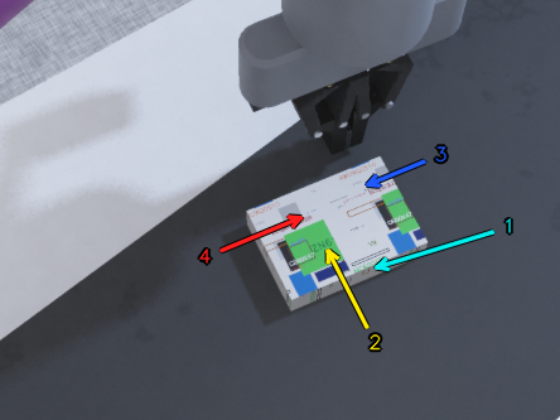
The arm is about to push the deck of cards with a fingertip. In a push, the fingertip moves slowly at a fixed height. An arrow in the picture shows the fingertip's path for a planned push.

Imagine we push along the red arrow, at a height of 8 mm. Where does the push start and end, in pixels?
From (221, 250) to (300, 217)

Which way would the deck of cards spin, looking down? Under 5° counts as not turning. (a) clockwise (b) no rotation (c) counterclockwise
a
